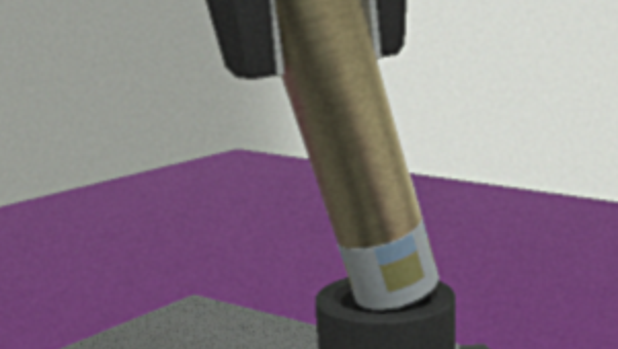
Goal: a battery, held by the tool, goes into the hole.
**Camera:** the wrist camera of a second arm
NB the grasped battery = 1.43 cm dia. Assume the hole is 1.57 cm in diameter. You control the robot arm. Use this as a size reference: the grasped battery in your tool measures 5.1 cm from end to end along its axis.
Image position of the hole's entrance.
(385, 294)
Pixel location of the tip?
(397, 288)
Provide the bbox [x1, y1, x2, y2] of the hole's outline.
[339, 279, 431, 311]
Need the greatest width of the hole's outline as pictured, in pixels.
92
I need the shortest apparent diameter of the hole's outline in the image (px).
32
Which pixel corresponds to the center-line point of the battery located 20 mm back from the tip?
(363, 178)
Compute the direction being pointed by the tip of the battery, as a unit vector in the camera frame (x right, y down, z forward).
[0.23, 0.84, 0.50]
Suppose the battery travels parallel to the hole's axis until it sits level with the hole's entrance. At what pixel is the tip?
(397, 298)
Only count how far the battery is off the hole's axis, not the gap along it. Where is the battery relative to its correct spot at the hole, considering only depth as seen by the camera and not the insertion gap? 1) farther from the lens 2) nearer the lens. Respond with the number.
2
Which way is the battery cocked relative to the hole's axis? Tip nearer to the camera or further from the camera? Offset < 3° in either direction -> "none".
further
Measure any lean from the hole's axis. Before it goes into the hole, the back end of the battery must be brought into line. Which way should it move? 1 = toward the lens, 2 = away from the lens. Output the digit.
2
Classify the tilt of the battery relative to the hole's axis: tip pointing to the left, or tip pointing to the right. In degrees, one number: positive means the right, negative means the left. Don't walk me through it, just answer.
14.2
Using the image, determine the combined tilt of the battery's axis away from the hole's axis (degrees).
15.5
